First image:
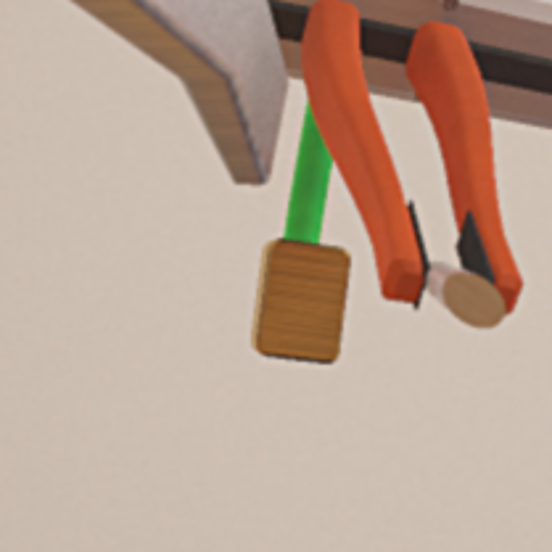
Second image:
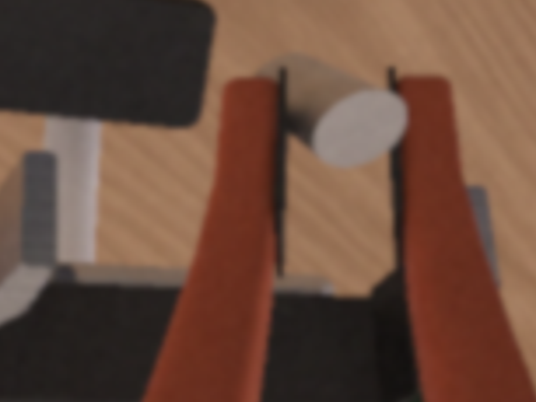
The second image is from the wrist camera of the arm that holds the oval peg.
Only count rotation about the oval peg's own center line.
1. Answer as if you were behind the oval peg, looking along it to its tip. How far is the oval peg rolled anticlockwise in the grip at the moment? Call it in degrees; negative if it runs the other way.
27
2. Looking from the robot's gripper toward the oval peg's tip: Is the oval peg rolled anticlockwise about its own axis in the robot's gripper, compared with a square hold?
Yes
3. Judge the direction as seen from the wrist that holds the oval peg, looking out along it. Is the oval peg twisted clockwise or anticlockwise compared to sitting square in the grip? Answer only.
Anticlockwise
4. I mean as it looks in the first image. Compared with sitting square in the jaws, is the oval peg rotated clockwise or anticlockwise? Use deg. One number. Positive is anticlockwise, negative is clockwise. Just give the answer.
-27
